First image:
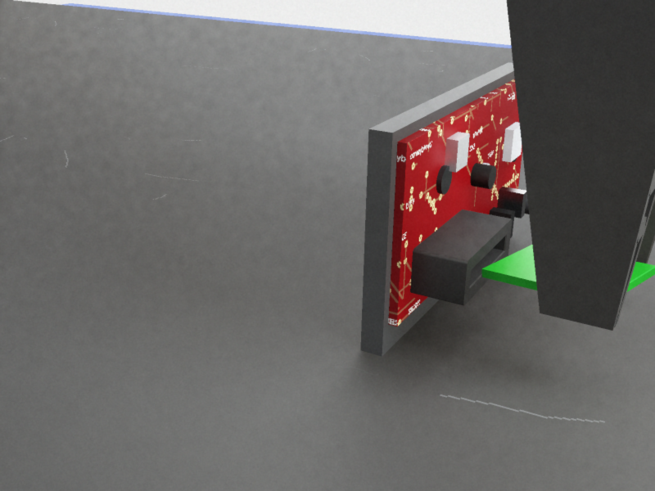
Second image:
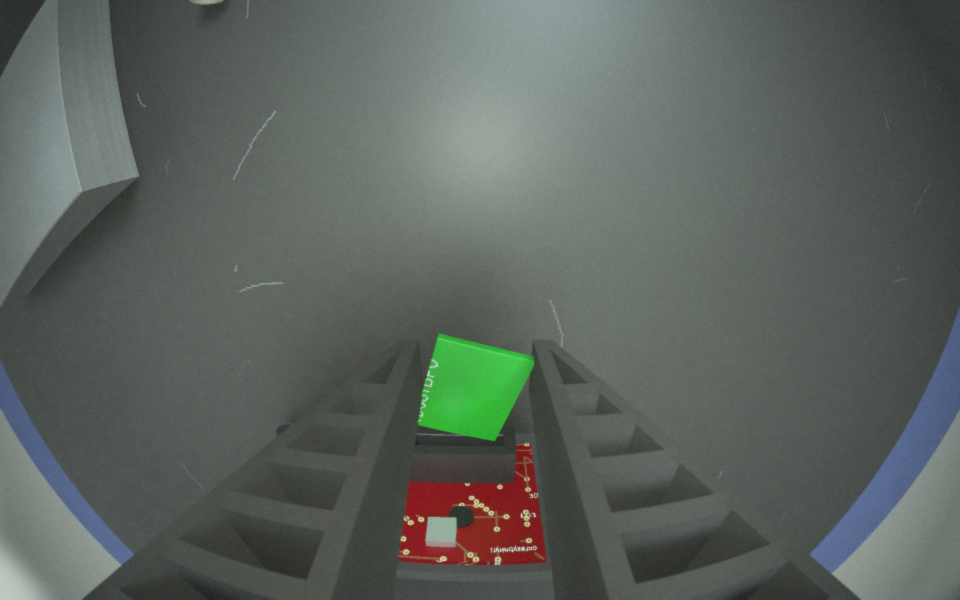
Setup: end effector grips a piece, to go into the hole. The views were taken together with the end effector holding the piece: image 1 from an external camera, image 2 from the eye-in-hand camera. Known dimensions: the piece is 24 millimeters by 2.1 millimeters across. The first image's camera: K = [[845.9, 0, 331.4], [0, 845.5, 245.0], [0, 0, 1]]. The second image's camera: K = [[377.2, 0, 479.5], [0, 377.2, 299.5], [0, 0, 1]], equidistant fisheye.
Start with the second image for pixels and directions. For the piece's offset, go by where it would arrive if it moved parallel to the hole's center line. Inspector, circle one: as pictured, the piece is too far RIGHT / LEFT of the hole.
Left

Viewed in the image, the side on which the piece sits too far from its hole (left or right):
Left

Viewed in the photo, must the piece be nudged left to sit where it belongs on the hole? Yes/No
No

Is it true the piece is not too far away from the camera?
Yes

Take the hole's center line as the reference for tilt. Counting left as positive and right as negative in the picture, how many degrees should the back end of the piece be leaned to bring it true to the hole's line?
16°

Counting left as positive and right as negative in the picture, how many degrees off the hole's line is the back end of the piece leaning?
-16°

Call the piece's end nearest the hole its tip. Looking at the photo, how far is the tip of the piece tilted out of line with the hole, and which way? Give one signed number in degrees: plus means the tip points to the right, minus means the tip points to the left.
-16°

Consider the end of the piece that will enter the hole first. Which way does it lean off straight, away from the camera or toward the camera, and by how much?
Away from the camera, 8°

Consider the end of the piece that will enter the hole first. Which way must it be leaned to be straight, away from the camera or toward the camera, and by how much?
Toward the camera, 8°
